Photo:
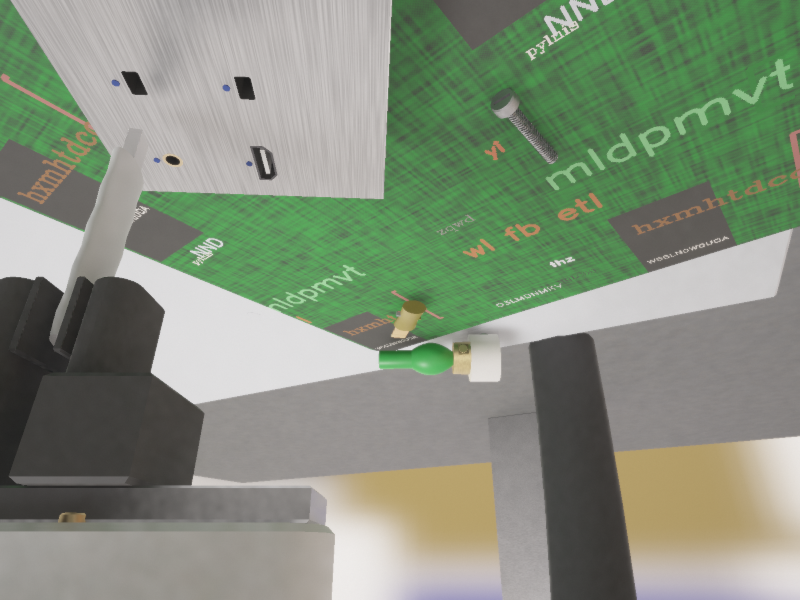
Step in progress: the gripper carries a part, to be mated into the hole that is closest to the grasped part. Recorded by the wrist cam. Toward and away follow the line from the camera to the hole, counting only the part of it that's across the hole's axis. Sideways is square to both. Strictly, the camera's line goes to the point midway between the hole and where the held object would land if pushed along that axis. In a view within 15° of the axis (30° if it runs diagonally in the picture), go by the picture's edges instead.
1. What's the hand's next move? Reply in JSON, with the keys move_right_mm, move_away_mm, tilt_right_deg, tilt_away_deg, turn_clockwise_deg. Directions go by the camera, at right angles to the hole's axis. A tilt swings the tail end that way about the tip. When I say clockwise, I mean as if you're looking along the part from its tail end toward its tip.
{"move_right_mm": -5.0, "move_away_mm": -7.5, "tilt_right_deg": 0, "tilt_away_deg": 0, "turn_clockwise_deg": -9}
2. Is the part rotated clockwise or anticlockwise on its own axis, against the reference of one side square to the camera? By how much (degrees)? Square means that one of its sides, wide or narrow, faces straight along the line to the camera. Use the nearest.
Anticlockwise, 23 deg
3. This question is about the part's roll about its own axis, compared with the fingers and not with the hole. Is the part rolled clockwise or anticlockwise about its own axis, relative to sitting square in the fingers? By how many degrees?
Clockwise, 12 deg
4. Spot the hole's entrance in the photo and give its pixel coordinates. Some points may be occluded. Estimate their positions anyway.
[134, 83]
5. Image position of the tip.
[139, 137]
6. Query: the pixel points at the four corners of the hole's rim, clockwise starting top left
[120, 71], [137, 71], [148, 95], [132, 94]
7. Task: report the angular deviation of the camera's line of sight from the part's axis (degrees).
51 deg
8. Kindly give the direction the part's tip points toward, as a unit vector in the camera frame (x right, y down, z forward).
[0.00, -0.89, 0.46]
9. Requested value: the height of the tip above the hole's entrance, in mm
10.7 mm
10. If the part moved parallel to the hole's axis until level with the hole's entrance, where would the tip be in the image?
[148, 109]
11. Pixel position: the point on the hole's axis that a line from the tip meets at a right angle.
[124, 111]
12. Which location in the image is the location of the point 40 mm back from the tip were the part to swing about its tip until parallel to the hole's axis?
[99, 259]
